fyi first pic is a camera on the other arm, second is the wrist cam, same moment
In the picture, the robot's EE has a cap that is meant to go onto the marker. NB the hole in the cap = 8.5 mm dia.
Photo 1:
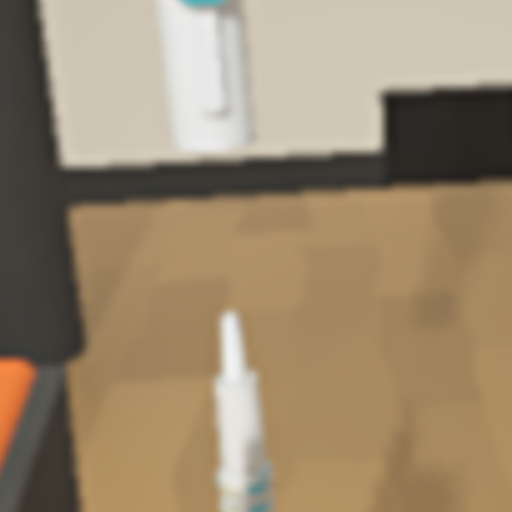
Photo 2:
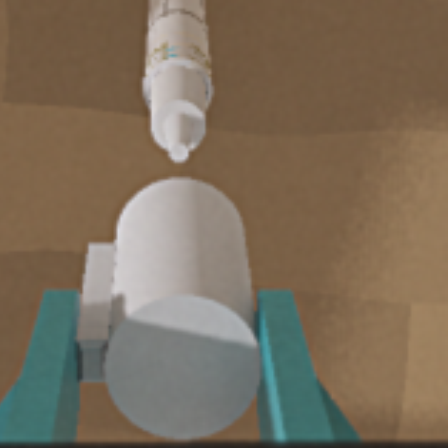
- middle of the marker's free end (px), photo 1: [230, 316]
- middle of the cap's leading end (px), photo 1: [214, 143]
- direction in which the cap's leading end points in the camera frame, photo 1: [0.05, 0.93, 0.37]
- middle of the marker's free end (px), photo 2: [179, 152]
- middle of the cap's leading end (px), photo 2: [180, 238]
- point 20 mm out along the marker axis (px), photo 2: [179, 211]
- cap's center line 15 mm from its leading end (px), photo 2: [181, 298]
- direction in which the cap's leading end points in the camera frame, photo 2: [-0.01, -0.29, 0.96]
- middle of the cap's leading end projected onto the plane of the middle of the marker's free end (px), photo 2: [179, 153]
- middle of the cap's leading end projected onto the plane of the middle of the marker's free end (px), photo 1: [231, 316]
